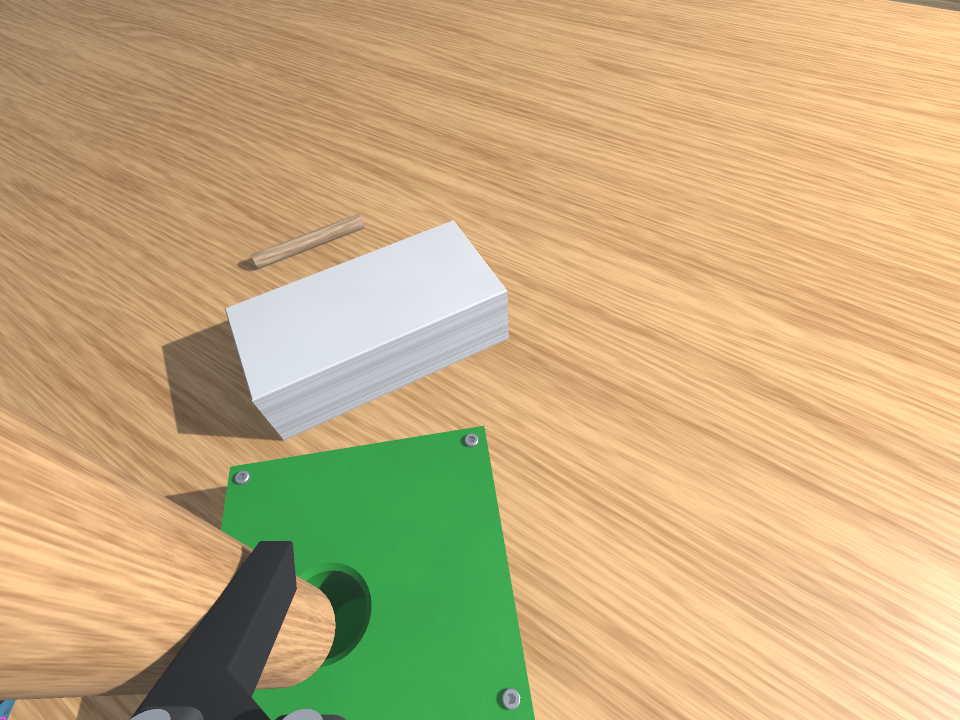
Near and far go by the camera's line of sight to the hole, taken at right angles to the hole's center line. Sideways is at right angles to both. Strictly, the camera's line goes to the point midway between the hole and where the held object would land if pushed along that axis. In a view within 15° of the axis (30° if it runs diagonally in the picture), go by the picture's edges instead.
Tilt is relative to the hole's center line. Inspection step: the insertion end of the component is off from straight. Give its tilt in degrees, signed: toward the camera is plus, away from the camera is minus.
-5°
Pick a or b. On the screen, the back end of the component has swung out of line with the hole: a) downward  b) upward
a
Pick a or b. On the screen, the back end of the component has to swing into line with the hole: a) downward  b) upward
b
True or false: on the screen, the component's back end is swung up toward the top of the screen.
False
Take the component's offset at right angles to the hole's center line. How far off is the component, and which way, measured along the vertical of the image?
8.4 mm toward the bottom
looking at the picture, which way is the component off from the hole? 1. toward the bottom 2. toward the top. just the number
1
